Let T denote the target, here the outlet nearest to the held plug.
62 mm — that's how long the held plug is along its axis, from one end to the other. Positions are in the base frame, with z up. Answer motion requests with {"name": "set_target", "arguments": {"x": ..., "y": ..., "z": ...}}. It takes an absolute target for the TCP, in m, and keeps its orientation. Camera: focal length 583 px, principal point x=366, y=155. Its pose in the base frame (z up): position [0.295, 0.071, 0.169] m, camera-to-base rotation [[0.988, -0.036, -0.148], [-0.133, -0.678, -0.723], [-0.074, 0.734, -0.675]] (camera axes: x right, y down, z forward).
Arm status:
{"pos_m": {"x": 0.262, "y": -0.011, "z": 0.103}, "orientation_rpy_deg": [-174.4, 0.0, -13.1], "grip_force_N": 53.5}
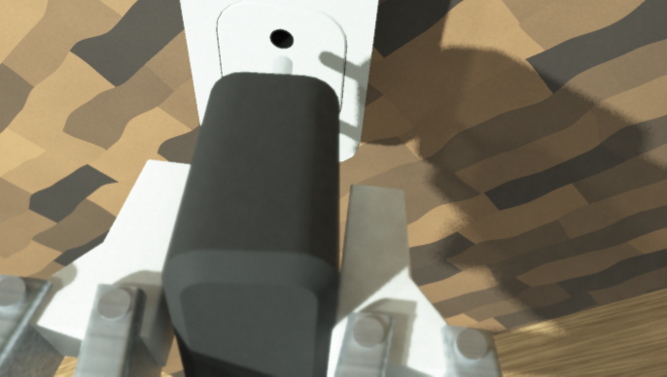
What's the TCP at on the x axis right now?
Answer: 0.262 m
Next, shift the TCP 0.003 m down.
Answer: {"name": "set_target", "arguments": {"x": 0.262, "y": -0.011, "z": 0.100}}
